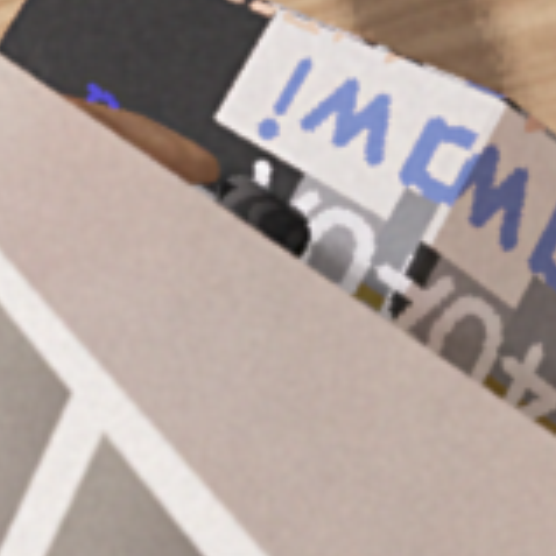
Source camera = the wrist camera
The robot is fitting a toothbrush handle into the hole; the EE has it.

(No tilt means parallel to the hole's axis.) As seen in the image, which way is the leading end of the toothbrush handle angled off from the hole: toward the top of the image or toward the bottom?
top

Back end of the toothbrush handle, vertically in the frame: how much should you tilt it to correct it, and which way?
21.1°, up

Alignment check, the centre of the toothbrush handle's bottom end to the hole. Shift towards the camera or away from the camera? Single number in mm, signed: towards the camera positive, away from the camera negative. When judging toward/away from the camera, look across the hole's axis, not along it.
-1.2

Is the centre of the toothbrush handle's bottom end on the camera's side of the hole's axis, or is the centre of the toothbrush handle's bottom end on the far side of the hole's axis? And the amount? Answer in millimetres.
Camera's side, 1.2 mm

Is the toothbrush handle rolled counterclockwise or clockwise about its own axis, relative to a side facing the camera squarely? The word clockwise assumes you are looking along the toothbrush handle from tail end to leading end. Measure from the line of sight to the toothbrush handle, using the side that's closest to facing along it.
Clockwise

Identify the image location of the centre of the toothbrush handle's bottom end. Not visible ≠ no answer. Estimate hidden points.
(197, 159)

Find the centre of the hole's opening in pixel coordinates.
(260, 217)

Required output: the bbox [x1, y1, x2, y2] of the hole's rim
[213, 175, 311, 263]

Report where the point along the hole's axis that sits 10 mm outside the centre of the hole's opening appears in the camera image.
(178, 156)

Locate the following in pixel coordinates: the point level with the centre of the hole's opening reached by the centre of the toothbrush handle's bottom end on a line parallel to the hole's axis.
(275, 217)

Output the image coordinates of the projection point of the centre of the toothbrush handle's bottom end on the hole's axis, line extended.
(183, 160)
